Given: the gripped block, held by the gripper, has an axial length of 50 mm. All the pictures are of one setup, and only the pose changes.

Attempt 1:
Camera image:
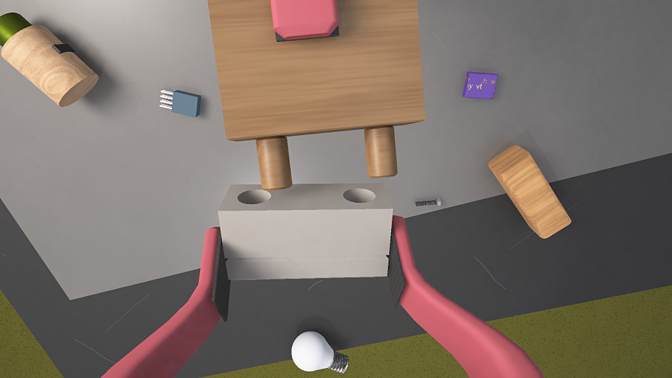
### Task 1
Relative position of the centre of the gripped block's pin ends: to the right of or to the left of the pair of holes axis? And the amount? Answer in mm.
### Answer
right, 6.8 mm
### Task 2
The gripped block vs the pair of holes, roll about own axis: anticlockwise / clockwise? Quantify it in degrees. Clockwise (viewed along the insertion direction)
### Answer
anticlockwise, 5.9 deg
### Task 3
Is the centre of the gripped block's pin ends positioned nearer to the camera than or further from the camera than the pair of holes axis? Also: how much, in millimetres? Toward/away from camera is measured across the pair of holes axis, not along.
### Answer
nearer, 0.7 mm

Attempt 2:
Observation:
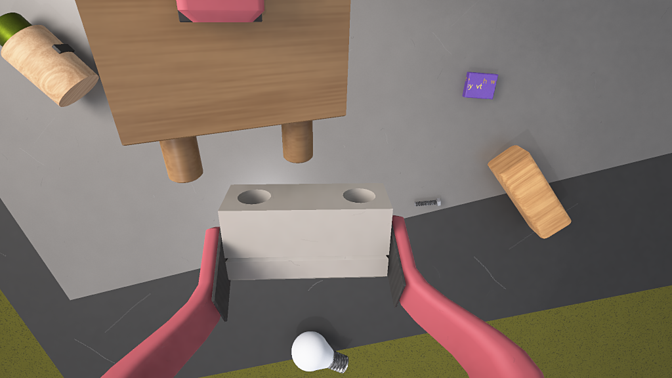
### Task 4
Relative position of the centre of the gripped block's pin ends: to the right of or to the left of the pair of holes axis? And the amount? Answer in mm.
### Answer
left, 16.5 mm
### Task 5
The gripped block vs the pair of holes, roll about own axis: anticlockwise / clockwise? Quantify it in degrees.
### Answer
anticlockwise, 19.3 deg

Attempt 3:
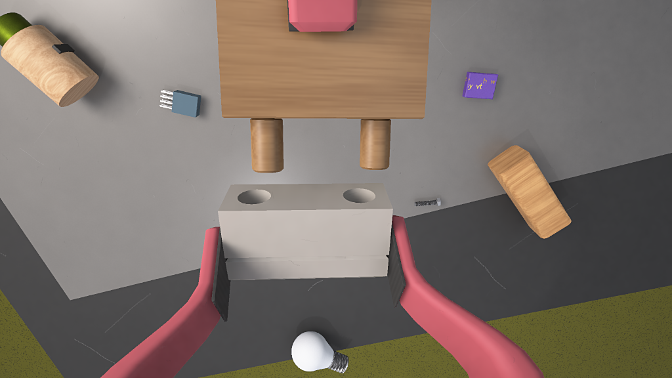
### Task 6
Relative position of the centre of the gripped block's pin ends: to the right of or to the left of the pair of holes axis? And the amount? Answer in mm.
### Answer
right, 4.5 mm
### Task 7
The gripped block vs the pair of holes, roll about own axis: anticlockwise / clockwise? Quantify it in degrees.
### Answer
anticlockwise, 9.7 deg
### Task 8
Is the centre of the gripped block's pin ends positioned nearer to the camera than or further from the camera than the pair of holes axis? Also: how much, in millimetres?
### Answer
further, 0.1 mm

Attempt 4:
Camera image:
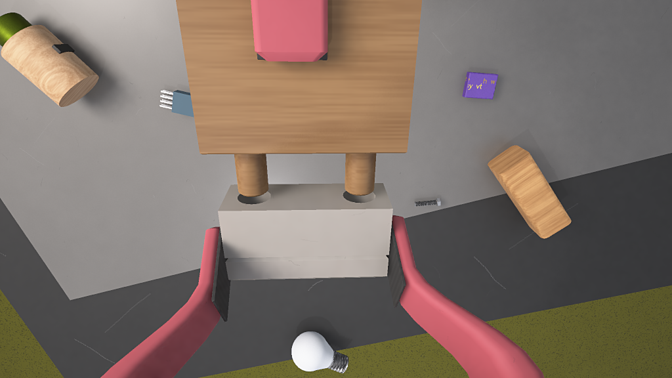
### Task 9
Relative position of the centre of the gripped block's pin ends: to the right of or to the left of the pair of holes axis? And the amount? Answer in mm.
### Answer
0.0 mm
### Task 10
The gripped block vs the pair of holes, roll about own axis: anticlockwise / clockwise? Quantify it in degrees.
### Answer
0.0 deg
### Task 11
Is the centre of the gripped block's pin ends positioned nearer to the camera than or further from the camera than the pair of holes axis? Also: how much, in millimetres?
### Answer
0.0 mm

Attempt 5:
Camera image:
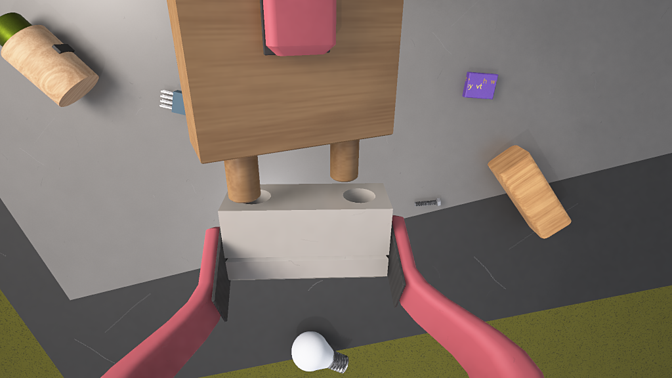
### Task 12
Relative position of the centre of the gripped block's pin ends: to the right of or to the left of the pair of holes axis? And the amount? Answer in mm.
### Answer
left, 2.7 mm
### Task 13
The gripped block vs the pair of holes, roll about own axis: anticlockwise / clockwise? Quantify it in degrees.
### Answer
anticlockwise, 24.5 deg
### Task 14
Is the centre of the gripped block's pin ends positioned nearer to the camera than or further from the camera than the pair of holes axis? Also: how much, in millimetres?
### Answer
further, 0.4 mm

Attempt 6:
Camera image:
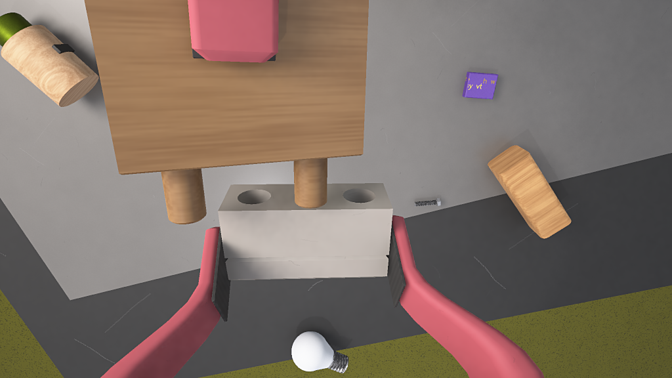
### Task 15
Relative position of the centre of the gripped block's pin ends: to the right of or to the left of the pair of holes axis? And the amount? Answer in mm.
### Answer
left, 14.5 mm
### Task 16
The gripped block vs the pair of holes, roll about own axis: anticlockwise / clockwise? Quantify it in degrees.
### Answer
anticlockwise, 16.5 deg
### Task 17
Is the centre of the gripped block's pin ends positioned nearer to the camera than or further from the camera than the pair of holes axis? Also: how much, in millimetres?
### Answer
nearer, 12.2 mm
